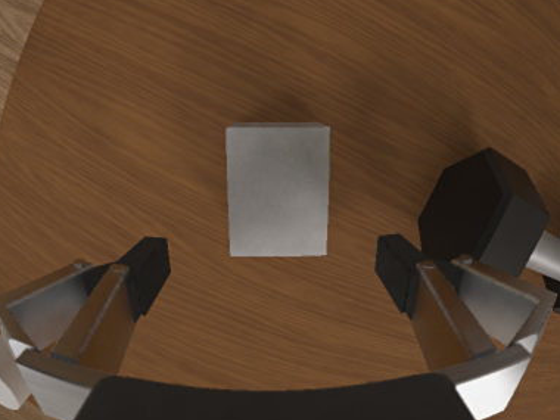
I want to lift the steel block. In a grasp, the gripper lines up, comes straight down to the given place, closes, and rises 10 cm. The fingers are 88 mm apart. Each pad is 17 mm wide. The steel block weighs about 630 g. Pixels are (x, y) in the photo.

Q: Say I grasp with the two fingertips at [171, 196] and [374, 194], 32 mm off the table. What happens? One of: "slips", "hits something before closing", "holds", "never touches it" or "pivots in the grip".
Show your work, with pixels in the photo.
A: Way in: clear.
The fingers overlap it by 4 mm from their tips.
Width at the pads: 40 mm
Once gripped, the pads press on it head-on.
Weight: about 630 g
Center of mass: [277, 184], 2 mm horizontally from the middle of where it's gripped
The pads can hold that.
Answer: holds
